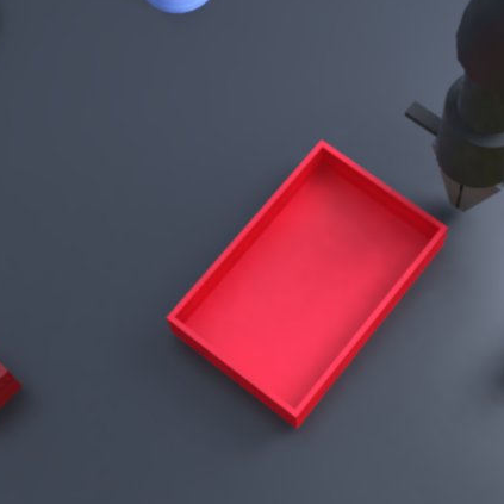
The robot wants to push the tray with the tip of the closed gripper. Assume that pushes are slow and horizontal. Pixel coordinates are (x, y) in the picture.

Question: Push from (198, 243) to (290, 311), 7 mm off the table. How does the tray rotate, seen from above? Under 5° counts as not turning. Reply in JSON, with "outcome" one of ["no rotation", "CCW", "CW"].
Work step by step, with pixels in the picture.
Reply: In the picture, it goes mostly right.
The center of mass is at (309, 283).
The push's line passes below the center of mass.
Pushing right, below the center of mass, turns it counterclockwise.
Answer: {"outcome": "CCW"}
